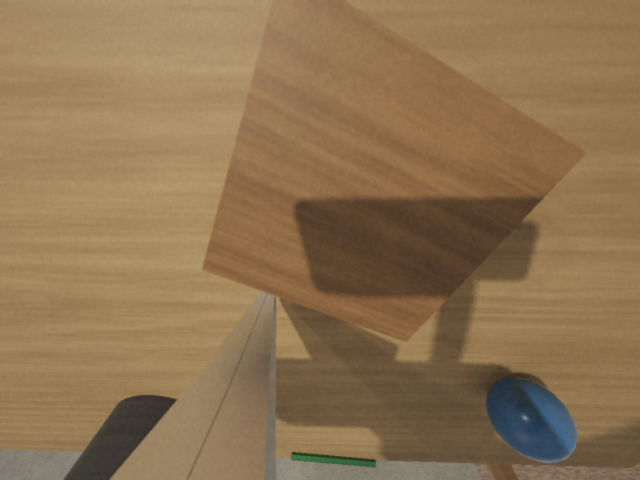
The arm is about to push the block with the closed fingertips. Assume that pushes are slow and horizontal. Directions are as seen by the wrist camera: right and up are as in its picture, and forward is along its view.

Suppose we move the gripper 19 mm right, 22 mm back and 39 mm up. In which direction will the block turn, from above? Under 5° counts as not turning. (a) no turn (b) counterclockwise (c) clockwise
c

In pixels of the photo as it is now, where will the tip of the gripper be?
(311, 196)

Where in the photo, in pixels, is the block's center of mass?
(357, 196)

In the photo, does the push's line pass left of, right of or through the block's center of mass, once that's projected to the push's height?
Left of it

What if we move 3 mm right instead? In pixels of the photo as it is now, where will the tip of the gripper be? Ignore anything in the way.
(277, 295)
